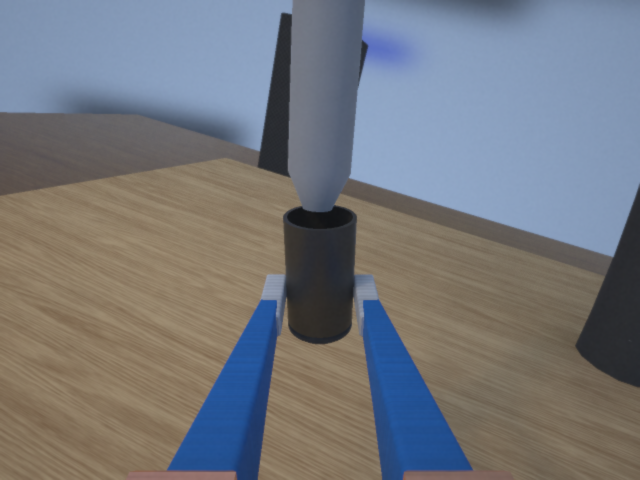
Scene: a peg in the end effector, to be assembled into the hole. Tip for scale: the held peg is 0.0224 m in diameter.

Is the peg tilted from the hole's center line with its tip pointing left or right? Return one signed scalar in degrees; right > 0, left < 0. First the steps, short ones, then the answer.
Tip at (317, 208)
50 mm back along its center line: (325, 57)
If it were straight, that would be at (316, 55)
The difference has a component of 8.9 px right
At about 3.17 px/mm, that's 8.9 / 3.17 = 2.8 mm
Its tail end leans asin(2.8 / 50) = 3° that way, so its tip points left
=> -3

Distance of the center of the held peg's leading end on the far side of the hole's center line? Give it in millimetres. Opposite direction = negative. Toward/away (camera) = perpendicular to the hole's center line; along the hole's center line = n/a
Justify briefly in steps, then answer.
Tip at (317, 208), hole at (320, 216)
Gap along the axis ≈ 0.7 mm
Pushed straight in, it lands at (317, 210)
Its miss has a component of 5.9 px away from the camera
Scale that way ≈ 0.98 px/mm
Offset = 5.9 / 0.98 = 6.0 mm
=> 6.0

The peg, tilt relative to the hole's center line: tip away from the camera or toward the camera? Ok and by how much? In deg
toward, 6°

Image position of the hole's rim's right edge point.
(352, 216)

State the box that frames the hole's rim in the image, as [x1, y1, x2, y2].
[287, 205, 352, 228]

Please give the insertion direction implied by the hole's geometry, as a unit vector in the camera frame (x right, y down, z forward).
[0.00, 0.91, 0.42]

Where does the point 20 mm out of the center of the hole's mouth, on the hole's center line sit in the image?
(320, 159)

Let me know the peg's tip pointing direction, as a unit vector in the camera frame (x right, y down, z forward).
[-0.06, 0.95, 0.32]
